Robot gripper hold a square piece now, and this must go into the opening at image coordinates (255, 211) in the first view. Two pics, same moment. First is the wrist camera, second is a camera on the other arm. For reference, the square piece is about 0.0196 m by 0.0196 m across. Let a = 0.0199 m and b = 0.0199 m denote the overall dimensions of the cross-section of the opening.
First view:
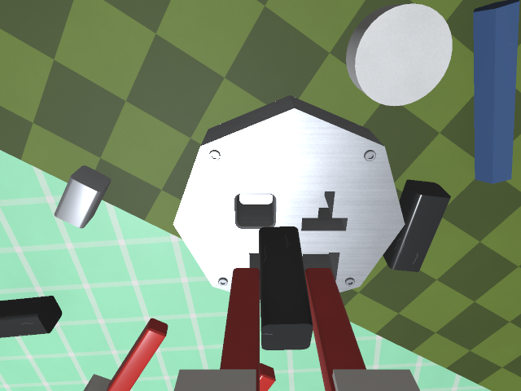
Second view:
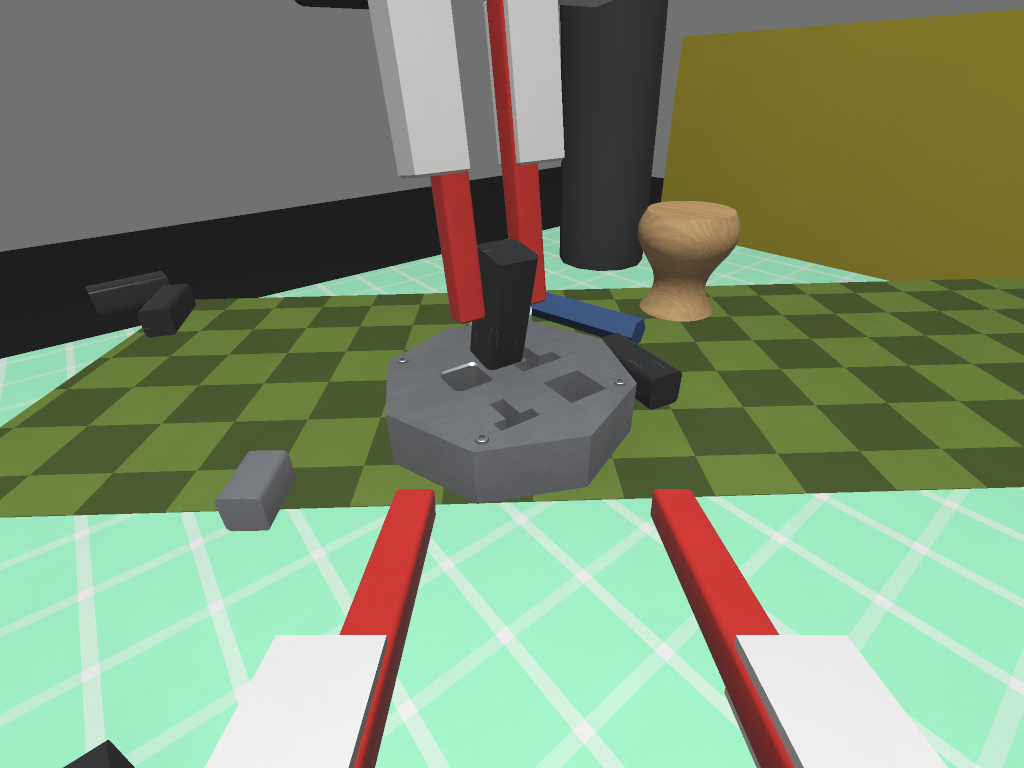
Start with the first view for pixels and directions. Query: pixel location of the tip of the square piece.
(278, 240)
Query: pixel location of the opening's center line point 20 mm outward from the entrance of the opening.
(254, 233)
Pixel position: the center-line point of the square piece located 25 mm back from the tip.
(281, 281)
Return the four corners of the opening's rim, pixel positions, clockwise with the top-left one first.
(235, 195), (274, 195), (273, 227), (237, 227)
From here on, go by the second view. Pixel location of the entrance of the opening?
(466, 376)
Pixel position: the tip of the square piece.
(496, 354)
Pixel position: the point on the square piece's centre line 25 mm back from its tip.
(501, 308)
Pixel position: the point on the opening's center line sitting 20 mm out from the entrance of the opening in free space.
(463, 339)
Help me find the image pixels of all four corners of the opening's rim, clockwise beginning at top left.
(438, 373), (474, 362), (494, 378), (458, 391)
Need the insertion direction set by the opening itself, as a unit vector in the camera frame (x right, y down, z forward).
[0.02, 0.85, 0.52]
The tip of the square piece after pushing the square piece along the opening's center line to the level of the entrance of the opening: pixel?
(497, 377)
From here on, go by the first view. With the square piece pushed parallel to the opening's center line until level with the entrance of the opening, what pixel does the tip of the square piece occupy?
(277, 226)
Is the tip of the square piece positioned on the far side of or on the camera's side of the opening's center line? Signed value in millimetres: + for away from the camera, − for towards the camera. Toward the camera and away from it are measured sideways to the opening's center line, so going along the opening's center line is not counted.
+10
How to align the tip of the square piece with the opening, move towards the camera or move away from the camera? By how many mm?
10 mm towards
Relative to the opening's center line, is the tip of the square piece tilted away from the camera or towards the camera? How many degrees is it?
11 deg towards
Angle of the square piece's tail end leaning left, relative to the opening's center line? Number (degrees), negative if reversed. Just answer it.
-1
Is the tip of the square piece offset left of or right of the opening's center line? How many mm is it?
11 mm right
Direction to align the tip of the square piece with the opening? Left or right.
left
